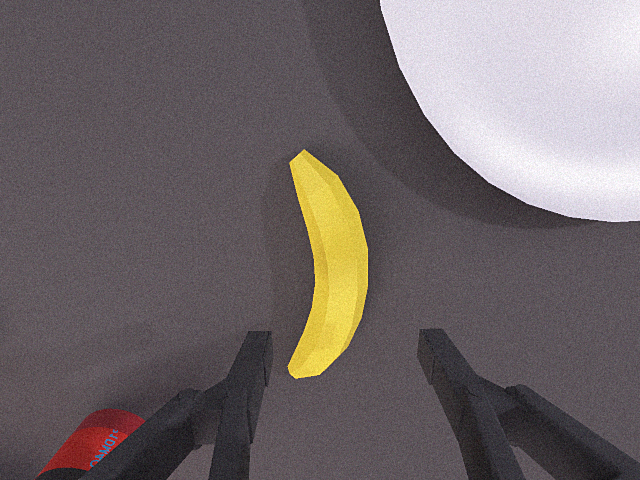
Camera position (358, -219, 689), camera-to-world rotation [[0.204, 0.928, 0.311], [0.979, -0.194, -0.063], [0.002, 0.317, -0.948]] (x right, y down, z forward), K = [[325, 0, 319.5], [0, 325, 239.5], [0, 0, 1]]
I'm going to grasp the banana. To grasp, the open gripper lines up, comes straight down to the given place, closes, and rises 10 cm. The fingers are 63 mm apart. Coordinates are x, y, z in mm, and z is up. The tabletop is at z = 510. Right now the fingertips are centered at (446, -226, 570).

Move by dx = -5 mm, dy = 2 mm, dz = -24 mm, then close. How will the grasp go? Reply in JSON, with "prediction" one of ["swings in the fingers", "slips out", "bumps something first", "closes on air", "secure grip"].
{"prediction": "closes on air"}

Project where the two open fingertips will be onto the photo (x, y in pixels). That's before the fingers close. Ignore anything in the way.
(279, 305) and (406, 303)

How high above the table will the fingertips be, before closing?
36 mm

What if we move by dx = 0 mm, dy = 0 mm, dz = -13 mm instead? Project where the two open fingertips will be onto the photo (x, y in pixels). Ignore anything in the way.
(276, 328) and (410, 326)

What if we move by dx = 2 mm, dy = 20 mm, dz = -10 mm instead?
(319, 327) and (456, 325)
